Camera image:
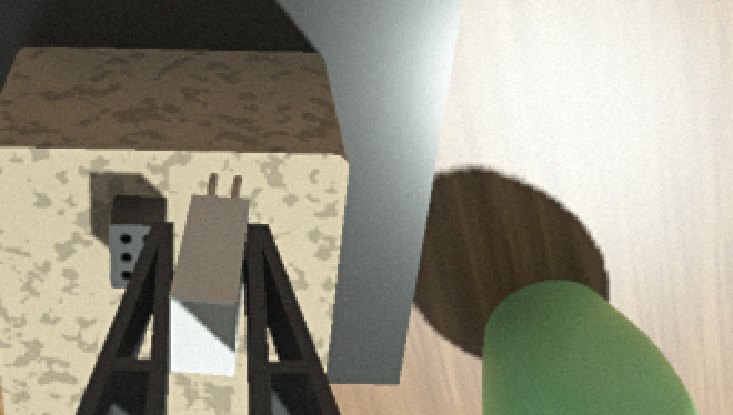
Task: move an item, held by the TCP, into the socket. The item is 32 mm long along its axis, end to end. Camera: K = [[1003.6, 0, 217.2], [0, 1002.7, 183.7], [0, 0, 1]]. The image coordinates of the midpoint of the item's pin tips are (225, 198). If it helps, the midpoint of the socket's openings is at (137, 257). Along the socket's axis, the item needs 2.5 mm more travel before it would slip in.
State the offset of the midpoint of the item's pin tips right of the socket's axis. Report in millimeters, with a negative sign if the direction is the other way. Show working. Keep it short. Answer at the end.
Leading end at (225, 198), socket at (137, 257)
Gap along the axis ≈ 2.5 mm
Pushed straight in, it lands at (225, 189)
Its miss has a component of 84.1 px right
Scale that way ≈ 6.59 px/mm
Offset = 84.1 / 6.59 = 12.8 mm
Final answer: 12.8
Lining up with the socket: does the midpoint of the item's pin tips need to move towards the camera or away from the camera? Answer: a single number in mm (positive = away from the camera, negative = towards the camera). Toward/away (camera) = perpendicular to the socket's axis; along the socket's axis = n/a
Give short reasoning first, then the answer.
Leading end at (225, 198), socket at (137, 257)
Gap along the axis ≈ 2.5 mm
Pushed straight in, it lands at (225, 189)
Its miss has a component of 72.8 px towards the camera
Scale that way ≈ 5.44 px/mm
Offset = 72.8 / 5.44 = 13.4 mm
Final answer: 13.4
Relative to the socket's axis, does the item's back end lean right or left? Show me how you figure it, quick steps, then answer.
Leading end at (225, 198)
30 mm back along its center line: (203, 330)
If it were straight, that would be at (227, 332)
The difference has a component of 24.3 px left
At about 8.26 px/mm, that's 24.3 / 8.26 = 2.9 mm
Its back end leans asin(2.9 / 30) = 6° that way, so its leading end points right
Final answer: left
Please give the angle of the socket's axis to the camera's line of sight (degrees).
36 degrees
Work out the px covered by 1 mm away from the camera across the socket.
5.2
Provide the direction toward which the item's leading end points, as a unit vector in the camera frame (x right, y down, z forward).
[0.10, -0.52, 0.85]
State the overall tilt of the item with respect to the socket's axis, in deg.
6 degrees
